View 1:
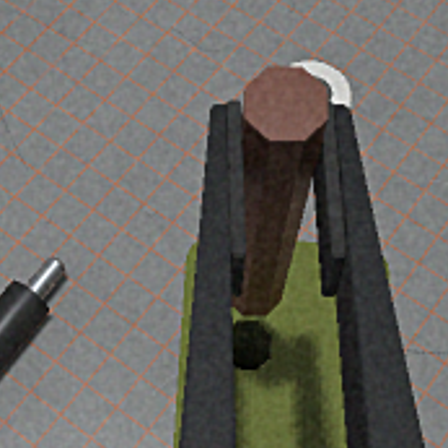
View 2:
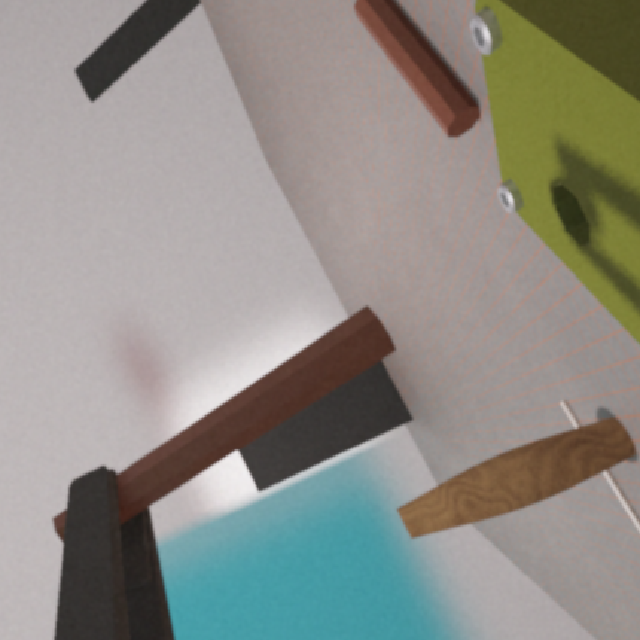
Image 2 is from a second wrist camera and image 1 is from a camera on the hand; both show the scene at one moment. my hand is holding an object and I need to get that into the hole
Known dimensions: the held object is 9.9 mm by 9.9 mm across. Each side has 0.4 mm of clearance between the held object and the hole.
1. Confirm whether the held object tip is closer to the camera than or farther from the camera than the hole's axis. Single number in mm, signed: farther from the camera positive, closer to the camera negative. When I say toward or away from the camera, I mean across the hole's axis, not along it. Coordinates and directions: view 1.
-1.0
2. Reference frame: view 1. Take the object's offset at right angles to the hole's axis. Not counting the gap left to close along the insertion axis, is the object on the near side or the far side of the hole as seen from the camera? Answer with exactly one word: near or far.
near
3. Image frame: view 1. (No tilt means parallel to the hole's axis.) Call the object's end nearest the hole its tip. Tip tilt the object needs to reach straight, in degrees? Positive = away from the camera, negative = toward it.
-6°
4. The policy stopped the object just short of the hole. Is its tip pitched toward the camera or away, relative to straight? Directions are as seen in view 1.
Its tip is pitched away from the camera.
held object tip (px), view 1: (253, 291)
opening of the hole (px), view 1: (246, 344)
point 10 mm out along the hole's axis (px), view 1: (249, 327)
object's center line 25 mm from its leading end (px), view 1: (261, 245)
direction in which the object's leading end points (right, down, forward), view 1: [0.02, 0.36, 0.93]
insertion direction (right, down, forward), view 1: [0.01, 0.46, 0.89]
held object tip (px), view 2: (380, 328)
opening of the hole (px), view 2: (570, 216)
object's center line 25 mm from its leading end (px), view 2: (258, 407)
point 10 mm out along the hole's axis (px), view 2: (500, 255)
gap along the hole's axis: 30.2 mm
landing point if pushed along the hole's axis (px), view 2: (573, 221)
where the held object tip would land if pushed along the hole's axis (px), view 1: (245, 349)
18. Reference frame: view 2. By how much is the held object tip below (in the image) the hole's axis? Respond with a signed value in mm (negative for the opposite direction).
+1.0
